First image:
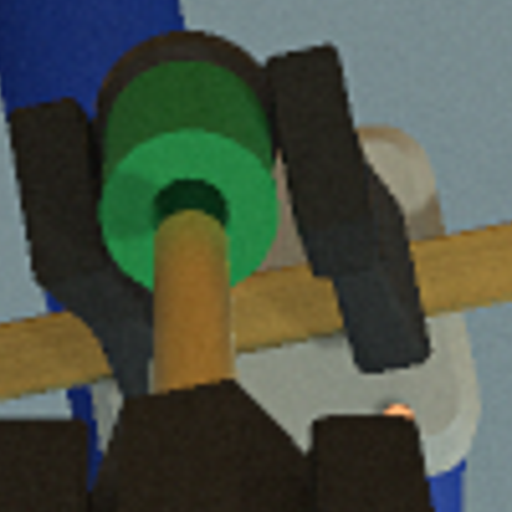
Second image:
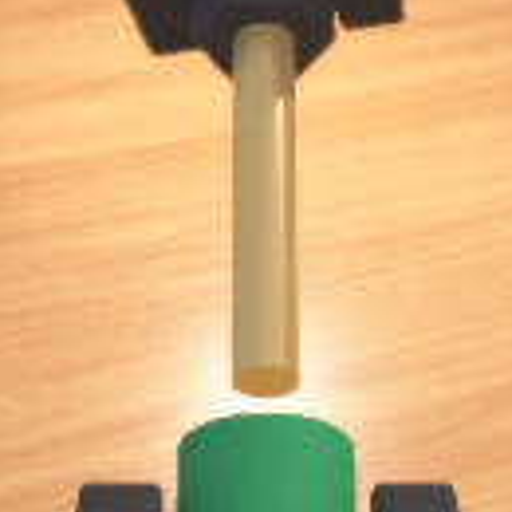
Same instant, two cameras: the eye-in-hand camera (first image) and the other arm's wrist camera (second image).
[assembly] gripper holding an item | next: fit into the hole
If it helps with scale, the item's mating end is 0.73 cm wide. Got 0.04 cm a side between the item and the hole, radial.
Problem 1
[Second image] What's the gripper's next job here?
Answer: It's lined up and straight, so slide it straight in.
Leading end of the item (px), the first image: (190, 245)
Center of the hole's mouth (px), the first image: (189, 214)
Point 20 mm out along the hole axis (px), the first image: (192, 294)
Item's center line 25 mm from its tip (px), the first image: (193, 354)
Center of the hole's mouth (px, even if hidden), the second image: (266, 452)
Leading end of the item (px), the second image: (265, 383)
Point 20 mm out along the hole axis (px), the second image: (265, 286)
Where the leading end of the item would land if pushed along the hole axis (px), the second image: (266, 452)
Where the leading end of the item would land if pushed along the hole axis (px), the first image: (189, 214)
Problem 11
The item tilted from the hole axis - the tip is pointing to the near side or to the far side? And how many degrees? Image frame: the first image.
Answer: 0°
